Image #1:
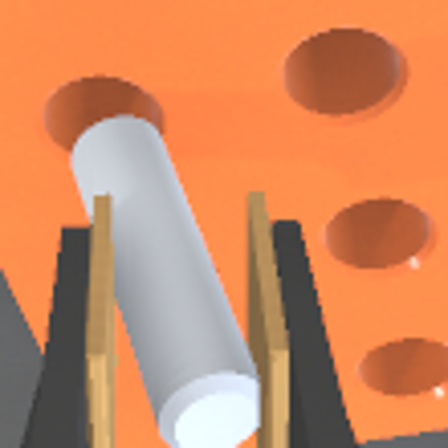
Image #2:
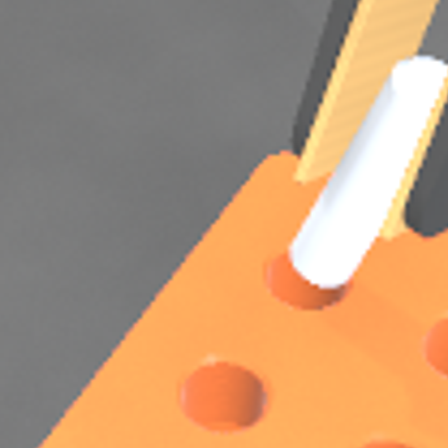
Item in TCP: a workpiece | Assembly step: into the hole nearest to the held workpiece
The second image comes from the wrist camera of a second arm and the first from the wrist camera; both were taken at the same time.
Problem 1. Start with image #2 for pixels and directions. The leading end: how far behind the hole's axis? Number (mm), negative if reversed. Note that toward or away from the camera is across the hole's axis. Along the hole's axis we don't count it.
-1

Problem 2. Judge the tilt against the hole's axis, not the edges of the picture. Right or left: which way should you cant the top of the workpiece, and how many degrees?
Left, 15 degrees

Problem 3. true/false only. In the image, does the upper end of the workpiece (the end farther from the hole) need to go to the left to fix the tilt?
true

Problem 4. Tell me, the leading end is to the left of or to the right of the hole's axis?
right

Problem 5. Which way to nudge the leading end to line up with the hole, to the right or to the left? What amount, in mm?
left, 1 mm
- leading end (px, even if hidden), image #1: (115, 148)
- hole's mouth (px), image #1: (100, 124)
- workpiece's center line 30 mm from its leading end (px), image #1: (190, 352)
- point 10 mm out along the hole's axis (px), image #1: (99, 195)
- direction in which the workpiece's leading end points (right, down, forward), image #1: [-0.24, -0.62, 0.75]
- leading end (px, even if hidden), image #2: (318, 264)
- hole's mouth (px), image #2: (307, 274)
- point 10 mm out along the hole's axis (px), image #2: (314, 229)
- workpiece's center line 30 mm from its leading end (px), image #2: (403, 126)
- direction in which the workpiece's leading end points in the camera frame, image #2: [-0.21, 0.54, 0.82]
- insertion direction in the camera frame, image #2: [0.03, 0.61, 0.79]
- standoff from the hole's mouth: 4 mm
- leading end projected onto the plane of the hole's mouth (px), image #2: (316, 280)
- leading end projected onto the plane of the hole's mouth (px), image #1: (115, 123)
